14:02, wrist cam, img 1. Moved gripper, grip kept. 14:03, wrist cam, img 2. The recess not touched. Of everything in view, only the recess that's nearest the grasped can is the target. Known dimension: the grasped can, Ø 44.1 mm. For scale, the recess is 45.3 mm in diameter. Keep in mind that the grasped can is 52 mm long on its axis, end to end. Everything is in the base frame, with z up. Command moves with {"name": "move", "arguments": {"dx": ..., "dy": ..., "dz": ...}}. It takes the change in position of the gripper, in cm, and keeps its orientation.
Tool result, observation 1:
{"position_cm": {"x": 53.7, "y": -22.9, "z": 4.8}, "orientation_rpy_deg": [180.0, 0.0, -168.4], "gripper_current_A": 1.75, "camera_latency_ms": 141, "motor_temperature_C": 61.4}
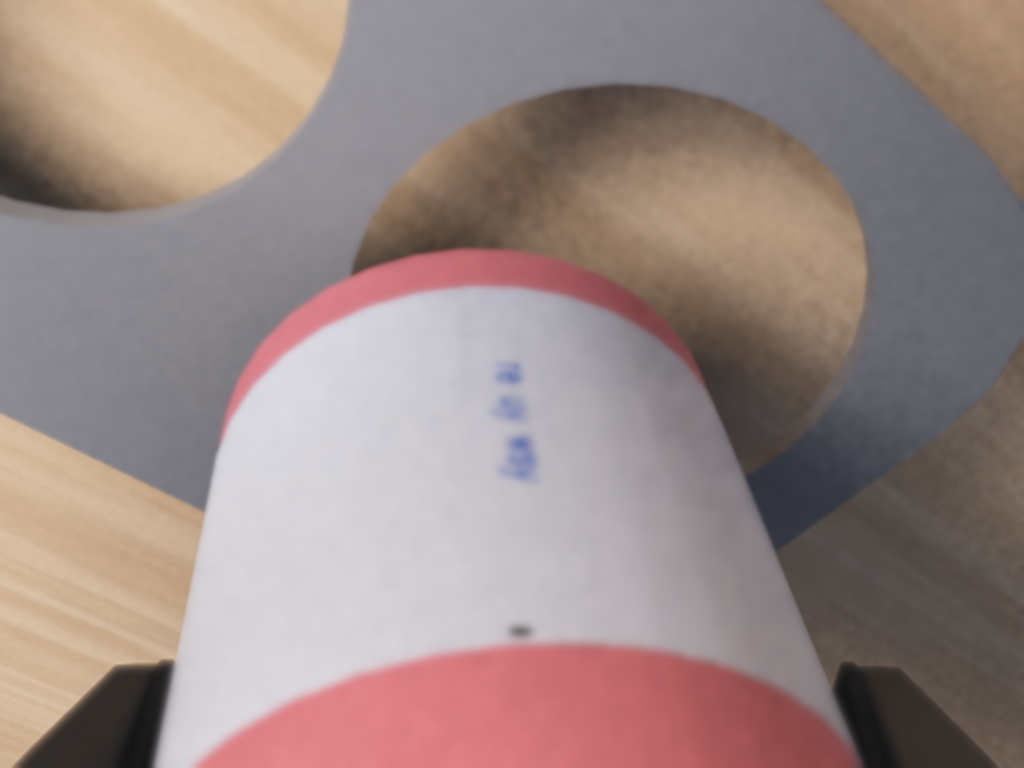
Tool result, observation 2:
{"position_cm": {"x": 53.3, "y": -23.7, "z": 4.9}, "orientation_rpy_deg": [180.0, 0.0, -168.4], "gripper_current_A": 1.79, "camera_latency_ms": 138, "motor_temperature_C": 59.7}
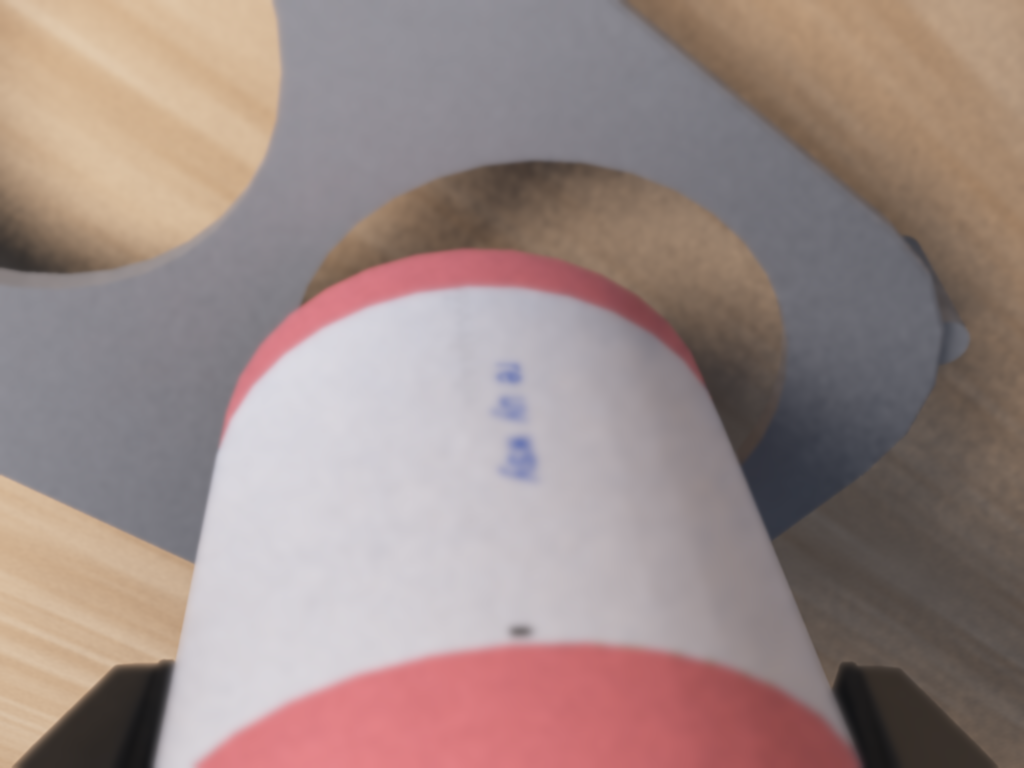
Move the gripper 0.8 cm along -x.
{"name": "move", "arguments": {"dx": -0.8, "dy": 0.0, "dz": 0.0}}
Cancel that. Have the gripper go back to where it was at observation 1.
{"name": "move", "arguments": {"dx": 0.4, "dy": 0.8, "dz": -0.1}}
